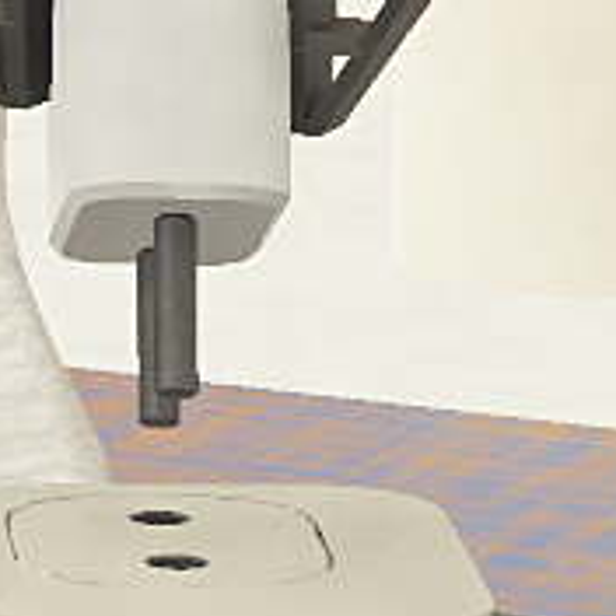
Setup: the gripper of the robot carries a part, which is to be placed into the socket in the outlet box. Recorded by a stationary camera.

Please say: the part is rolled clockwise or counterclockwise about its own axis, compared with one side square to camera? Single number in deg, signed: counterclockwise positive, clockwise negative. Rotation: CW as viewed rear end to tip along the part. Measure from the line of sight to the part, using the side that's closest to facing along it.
5
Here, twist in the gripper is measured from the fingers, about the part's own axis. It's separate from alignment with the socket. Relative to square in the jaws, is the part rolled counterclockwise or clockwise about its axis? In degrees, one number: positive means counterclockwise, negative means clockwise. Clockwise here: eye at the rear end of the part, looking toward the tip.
24
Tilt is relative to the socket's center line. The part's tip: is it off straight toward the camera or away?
Toward, by 21°.
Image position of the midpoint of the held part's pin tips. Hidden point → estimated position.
(167, 411)
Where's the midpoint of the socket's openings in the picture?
(168, 539)
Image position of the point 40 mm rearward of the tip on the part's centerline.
(166, 19)
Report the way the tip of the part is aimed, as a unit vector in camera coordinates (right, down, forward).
[0.01, 1.00, -0.06]
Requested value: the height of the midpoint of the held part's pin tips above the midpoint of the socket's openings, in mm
12.7 mm
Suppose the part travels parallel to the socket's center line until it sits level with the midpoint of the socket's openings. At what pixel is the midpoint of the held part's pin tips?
(165, 534)
